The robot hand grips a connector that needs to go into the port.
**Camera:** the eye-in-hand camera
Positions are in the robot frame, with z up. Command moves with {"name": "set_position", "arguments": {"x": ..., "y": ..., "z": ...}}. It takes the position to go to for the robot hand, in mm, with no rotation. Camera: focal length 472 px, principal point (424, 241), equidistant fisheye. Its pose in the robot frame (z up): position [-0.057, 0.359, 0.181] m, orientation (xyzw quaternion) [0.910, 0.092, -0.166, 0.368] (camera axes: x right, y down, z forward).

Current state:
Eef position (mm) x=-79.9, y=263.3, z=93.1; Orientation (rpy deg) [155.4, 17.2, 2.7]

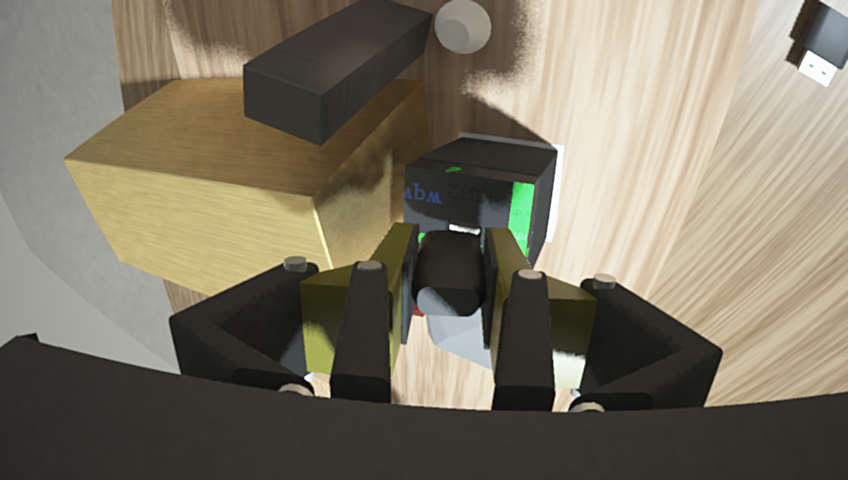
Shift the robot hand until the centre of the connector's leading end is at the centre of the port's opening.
{"name": "set_position", "arguments": {"x": -78.8, "y": 259.2, "z": 83.9}}
